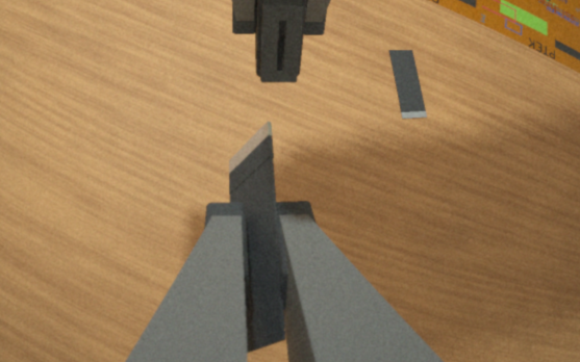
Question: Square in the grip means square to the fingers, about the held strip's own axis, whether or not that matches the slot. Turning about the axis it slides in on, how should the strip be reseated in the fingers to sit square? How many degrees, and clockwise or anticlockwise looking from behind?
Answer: 30.0 degrees anticlockwise
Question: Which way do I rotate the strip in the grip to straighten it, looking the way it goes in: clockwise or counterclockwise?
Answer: counterclockwise
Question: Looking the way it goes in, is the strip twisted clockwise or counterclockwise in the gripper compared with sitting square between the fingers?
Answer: It's twisted clockwise in the gripper.
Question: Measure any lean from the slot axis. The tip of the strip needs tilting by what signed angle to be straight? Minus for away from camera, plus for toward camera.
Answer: -7.8°
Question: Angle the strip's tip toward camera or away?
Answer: away
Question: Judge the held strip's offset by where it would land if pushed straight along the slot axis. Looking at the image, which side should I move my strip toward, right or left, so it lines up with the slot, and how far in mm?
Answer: Right, 10 mm
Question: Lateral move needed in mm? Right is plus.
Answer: 10 mm
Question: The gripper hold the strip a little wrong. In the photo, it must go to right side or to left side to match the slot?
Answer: Right side
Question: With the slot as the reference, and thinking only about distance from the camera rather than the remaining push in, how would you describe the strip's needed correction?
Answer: Further from the camera
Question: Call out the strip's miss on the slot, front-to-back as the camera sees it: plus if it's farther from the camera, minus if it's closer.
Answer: -1 mm
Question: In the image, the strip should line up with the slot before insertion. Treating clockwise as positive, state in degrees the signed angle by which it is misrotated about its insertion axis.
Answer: +30.0°
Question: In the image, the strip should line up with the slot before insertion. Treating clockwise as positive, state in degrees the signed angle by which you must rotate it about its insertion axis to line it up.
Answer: -30.0°
